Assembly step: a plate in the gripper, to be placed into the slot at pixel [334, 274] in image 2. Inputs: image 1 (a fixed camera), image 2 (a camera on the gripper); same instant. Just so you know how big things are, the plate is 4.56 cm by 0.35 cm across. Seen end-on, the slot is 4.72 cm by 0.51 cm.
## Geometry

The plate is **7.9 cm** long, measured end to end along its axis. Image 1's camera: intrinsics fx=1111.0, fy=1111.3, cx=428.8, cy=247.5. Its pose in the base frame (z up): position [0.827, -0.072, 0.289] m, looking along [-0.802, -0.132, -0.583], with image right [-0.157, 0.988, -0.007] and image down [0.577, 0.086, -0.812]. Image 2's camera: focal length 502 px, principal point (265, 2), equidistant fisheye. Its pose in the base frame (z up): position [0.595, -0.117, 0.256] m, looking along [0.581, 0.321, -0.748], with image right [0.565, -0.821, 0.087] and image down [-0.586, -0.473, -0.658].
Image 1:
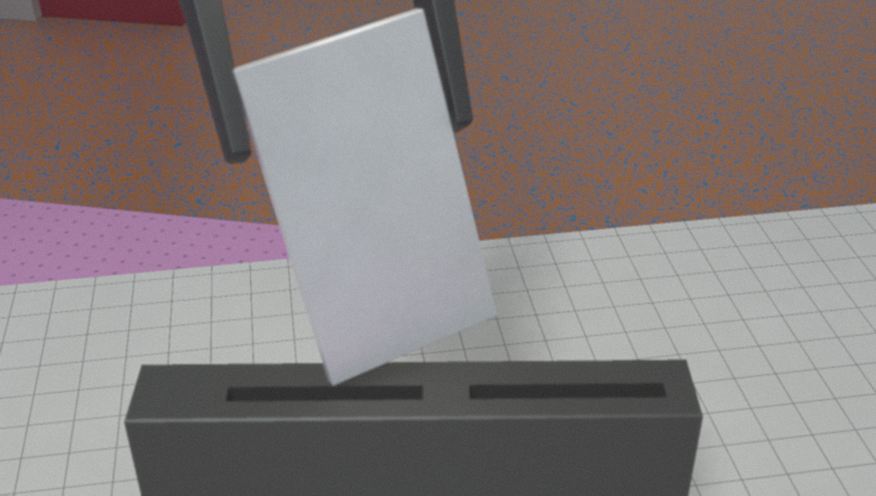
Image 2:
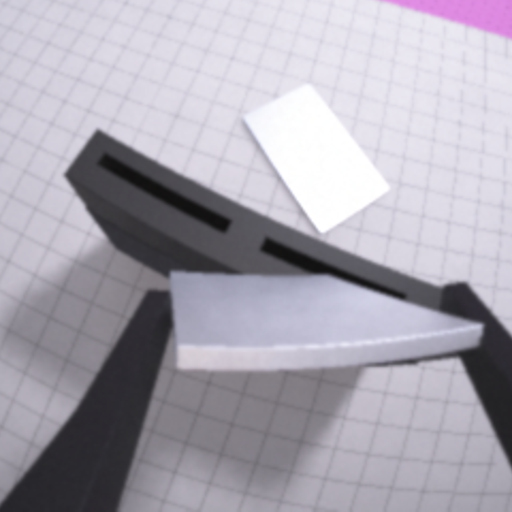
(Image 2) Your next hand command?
Tilt the plate's back end 6° left and 18° up in the image, pivoting on its tip. Roll it 25° clockwise, as seen from its back end. Move the plate 25.0 mm right and 2.5 mm up in the image. Then slide it straight in.
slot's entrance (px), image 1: (324, 393)
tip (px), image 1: (414, 347)
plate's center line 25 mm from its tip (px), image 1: (389, 257)
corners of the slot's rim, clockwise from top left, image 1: (228, 386), (422, 385), (422, 399), (225, 401)
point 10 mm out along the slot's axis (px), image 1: (322, 362)
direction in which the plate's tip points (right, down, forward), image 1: [0.24, 0.90, 0.37]
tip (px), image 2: (250, 281)
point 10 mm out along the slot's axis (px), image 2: (341, 268)
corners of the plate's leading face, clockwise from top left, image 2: (170, 271), (327, 275), (326, 286), (169, 283)
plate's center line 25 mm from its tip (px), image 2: (267, 295)
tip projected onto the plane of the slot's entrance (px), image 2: (249, 282)
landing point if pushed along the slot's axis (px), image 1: (414, 356)

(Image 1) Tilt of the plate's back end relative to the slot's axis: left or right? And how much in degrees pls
12° left

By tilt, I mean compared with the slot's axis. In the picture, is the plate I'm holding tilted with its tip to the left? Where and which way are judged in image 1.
No
